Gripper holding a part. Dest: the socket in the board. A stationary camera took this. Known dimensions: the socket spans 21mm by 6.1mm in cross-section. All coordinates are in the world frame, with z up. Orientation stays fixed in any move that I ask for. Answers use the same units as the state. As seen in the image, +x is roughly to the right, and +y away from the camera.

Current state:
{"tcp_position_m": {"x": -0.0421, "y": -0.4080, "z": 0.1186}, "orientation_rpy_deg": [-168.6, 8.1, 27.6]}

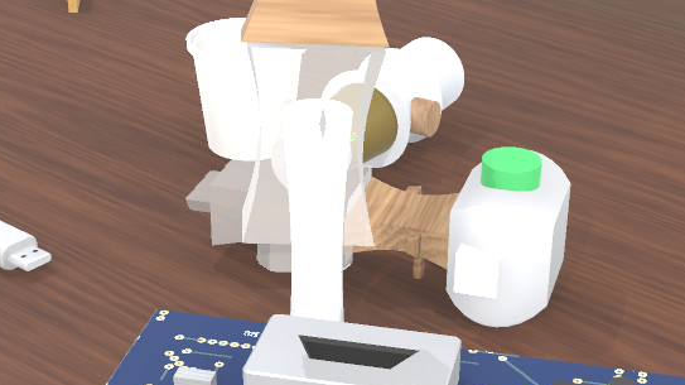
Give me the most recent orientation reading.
[-168.6, 8.1, 27.6]
